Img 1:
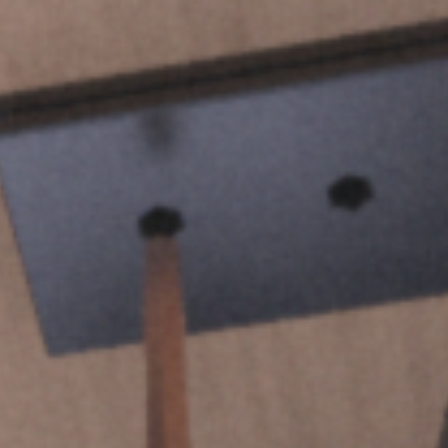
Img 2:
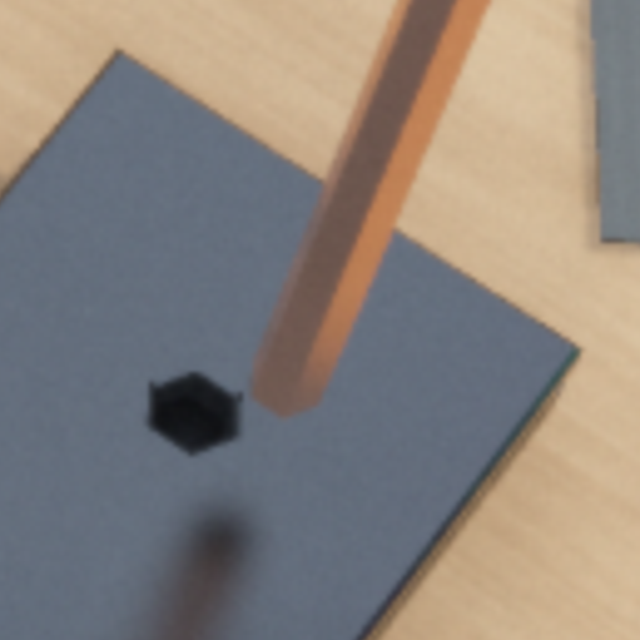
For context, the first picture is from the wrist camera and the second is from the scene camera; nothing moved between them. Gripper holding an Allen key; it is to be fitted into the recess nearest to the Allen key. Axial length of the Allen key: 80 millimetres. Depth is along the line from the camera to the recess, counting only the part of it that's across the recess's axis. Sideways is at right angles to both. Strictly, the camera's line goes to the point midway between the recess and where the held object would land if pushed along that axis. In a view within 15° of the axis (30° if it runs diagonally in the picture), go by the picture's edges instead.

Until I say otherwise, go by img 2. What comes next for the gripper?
Shift the Allen key 3.6 mm left and 1.6 mm to the far side. Then push it straight in.
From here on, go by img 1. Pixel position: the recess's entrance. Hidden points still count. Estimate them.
(161, 225)
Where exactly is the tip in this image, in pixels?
(162, 249)
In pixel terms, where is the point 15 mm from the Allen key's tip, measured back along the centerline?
(166, 363)
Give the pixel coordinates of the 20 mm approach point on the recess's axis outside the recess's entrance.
(165, 369)
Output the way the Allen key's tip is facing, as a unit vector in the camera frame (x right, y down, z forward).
[0.00, -0.38, 0.92]
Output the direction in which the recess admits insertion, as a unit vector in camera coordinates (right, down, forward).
[0.00, -0.38, 0.92]
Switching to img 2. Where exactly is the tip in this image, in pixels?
(284, 386)
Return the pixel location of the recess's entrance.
(194, 408)
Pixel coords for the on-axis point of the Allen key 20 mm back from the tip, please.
(363, 193)
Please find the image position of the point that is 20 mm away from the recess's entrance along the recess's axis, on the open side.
(266, 222)
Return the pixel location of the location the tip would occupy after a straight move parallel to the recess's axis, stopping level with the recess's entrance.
(253, 462)
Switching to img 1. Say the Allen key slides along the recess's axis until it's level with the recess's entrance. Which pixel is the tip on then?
(160, 193)
